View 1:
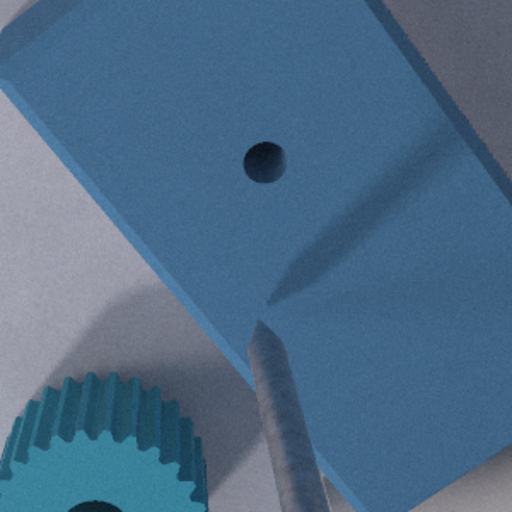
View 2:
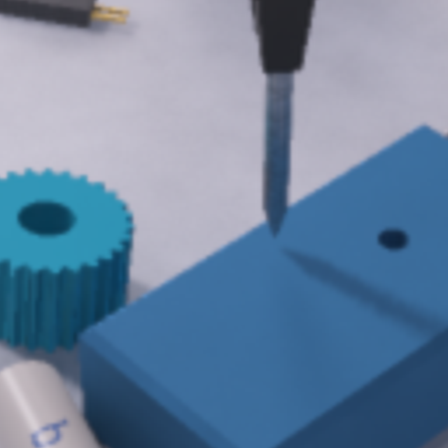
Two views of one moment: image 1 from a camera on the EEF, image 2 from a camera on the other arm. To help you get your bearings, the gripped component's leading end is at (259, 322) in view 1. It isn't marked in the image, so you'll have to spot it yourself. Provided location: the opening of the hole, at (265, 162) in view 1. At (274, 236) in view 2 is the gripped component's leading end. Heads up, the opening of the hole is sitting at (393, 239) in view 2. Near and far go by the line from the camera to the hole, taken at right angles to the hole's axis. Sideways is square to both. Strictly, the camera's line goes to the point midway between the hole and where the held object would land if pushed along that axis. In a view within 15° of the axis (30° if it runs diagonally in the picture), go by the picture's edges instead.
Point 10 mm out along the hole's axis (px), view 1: (280, 195)
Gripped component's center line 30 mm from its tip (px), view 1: (300, 488)
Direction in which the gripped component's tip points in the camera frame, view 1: [0.00, -0.29, 0.96]
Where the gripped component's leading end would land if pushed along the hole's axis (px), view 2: (274, 244)
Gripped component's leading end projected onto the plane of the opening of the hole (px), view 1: (257, 314)

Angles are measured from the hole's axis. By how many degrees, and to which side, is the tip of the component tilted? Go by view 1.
2° to the right

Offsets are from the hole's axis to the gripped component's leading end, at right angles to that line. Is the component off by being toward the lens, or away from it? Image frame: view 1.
Away from the lens, 18.0 mm.

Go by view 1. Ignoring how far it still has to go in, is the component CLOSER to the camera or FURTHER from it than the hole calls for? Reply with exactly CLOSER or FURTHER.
FURTHER

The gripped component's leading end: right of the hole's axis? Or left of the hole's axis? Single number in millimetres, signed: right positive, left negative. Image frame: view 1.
-7.3

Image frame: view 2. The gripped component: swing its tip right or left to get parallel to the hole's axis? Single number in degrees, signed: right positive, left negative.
-1
